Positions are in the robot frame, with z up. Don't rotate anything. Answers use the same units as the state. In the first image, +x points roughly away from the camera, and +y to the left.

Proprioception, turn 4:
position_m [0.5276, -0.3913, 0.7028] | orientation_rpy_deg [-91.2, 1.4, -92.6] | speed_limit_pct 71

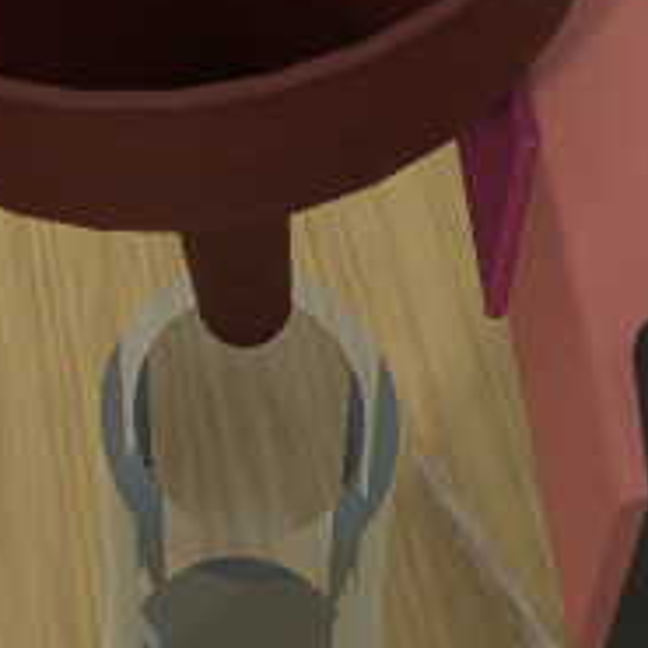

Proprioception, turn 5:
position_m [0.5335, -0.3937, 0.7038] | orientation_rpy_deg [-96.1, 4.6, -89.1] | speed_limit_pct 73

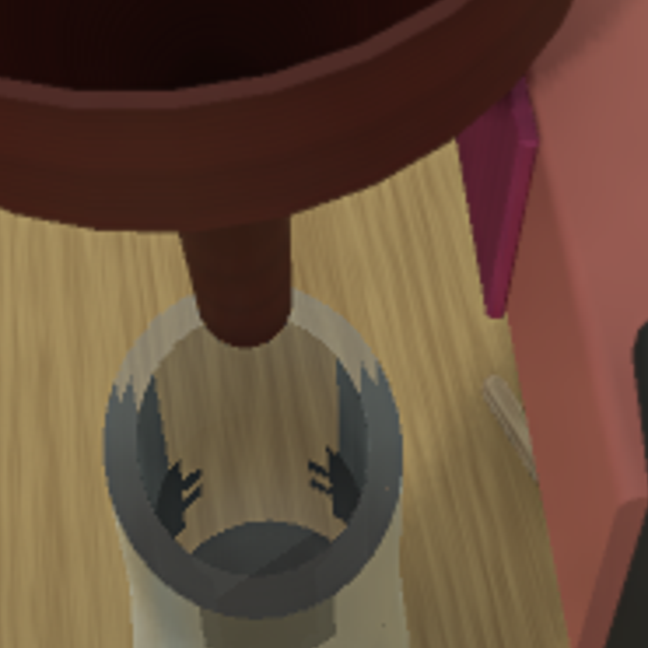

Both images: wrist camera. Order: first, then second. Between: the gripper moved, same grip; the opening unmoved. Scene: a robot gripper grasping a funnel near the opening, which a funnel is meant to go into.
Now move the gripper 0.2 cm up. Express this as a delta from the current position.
[0.0000, 0.0000, 0.0020]
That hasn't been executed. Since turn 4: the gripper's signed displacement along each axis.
[0.0059, -0.0024, 0.0010]
